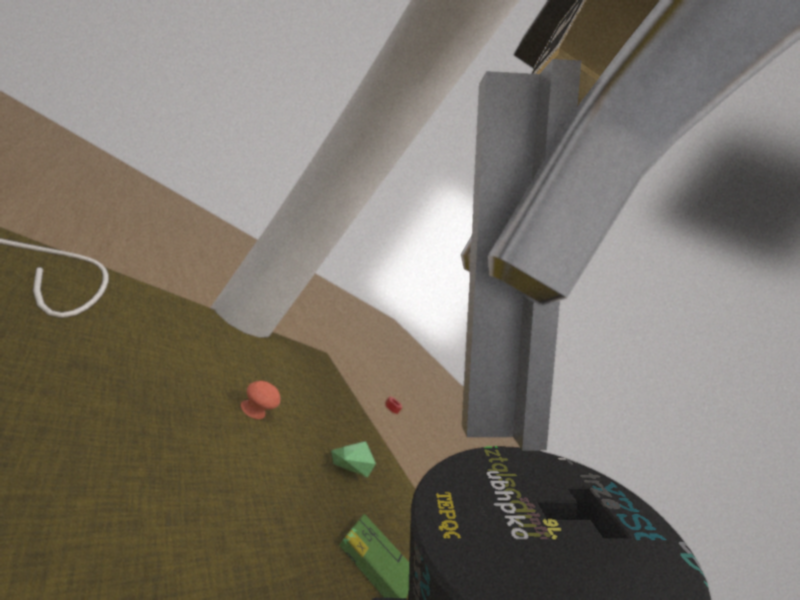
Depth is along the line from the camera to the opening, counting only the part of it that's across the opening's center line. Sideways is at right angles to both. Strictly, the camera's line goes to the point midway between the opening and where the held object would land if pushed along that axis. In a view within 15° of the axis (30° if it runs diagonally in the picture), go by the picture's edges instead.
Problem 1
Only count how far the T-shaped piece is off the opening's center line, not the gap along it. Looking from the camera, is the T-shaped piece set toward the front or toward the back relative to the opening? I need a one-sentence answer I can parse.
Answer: It is set toward the front.

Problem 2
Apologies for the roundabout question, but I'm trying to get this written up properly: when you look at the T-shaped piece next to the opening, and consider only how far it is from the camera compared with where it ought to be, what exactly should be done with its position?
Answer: Move it farther from the camera

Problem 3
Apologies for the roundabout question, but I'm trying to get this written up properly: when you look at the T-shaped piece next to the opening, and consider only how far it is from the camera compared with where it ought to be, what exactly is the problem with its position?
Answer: It's too close to the camera

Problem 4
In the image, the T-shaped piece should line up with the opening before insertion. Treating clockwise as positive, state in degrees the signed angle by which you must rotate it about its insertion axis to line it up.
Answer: +2°

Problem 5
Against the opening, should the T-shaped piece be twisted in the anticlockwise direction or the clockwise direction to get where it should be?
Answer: clockwise

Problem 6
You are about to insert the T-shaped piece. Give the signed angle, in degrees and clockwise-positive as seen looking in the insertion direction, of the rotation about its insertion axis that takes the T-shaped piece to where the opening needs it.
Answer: +2°

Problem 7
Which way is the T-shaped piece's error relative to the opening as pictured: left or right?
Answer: Left
